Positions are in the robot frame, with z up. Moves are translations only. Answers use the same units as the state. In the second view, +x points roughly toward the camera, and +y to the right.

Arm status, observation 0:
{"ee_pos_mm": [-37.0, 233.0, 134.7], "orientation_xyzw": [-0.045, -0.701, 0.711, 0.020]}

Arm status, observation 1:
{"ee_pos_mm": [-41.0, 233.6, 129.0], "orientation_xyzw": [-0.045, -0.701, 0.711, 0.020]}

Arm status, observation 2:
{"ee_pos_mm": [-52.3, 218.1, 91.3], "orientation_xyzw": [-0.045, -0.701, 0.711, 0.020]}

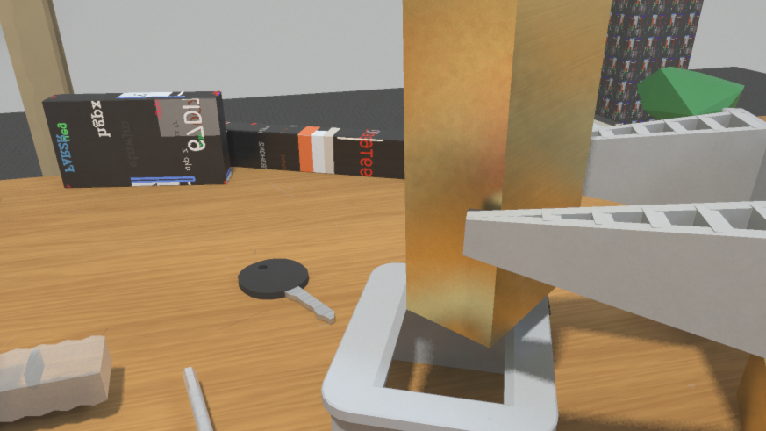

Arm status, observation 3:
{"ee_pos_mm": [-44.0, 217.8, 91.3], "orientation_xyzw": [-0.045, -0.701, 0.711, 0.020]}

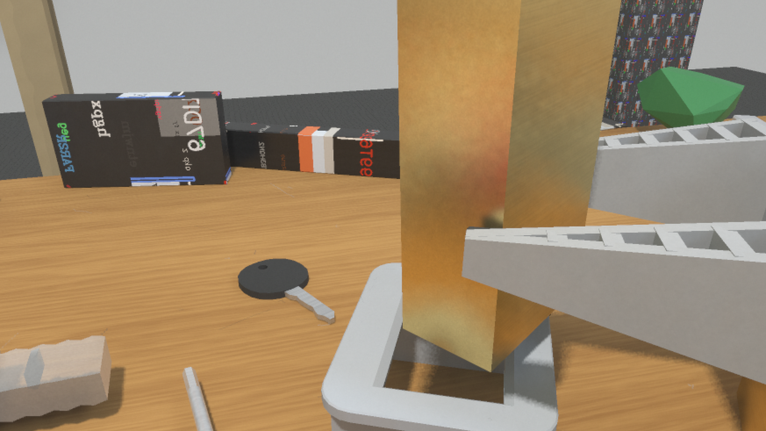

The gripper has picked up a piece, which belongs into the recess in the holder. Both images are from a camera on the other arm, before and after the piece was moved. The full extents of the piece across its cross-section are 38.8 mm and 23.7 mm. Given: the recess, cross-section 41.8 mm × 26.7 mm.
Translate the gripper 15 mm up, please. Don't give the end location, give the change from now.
[0.0, 0.0, 15.0]
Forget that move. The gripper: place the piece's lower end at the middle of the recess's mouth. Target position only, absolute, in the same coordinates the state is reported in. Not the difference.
[-44.3, 208.6, 83.2]
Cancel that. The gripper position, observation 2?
[-52.3, 218.1, 91.3]
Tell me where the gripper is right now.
[-44.0, 217.8, 91.3]
